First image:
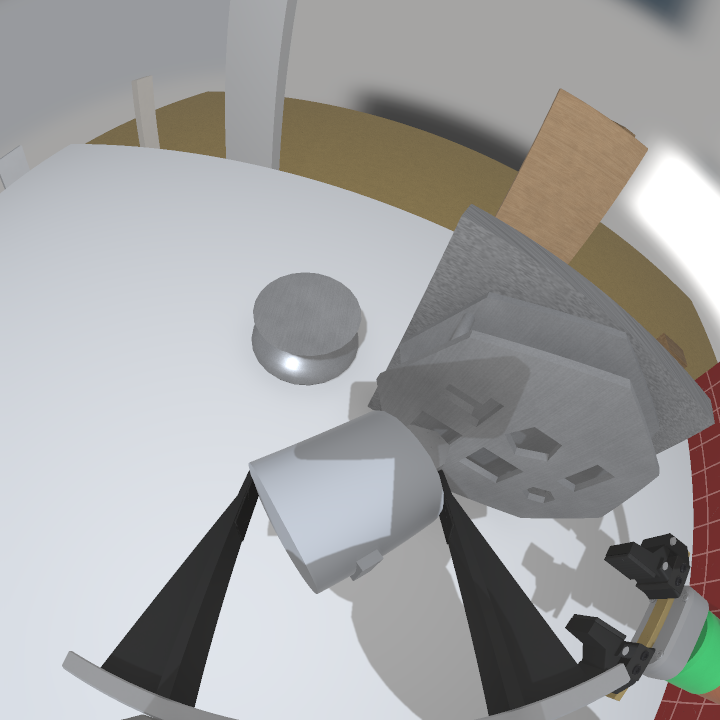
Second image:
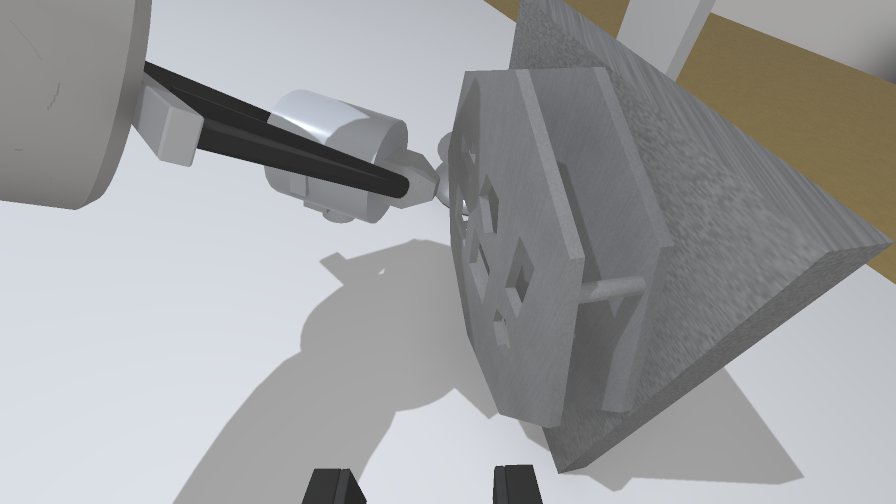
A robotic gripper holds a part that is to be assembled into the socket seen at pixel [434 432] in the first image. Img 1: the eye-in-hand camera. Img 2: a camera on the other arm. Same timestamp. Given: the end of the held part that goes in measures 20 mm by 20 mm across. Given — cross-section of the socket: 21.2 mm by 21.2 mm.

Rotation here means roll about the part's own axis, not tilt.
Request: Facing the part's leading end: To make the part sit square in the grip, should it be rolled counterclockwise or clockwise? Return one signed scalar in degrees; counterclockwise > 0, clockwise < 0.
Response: -14
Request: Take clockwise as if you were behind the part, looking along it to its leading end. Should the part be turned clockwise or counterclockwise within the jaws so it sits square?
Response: counterclockwise
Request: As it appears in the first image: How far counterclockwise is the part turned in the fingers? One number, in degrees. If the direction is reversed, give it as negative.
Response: -14
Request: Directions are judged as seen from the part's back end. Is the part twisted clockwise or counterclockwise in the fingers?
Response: clockwise
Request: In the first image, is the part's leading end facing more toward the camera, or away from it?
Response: away
